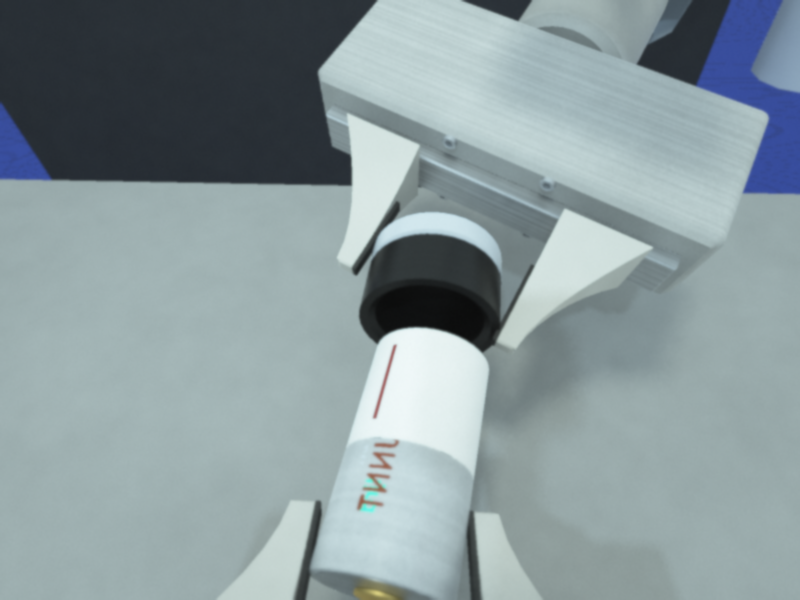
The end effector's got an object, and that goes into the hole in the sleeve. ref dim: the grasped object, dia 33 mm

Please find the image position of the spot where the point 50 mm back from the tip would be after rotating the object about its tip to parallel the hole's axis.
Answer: (410, 546)
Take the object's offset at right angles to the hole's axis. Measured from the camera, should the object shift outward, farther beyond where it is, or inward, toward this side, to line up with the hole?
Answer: Inward
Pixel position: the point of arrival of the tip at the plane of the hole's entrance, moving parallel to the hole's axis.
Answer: (435, 329)
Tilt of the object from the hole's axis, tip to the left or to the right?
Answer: right
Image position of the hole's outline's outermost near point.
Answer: (432, 290)
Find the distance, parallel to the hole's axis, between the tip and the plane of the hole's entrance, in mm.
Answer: 11.6 mm
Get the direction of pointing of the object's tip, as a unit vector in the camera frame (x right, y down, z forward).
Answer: [0.22, -0.76, 0.61]
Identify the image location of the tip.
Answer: (432, 361)
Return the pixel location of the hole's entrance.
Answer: (428, 325)
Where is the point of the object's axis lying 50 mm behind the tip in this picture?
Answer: (391, 541)
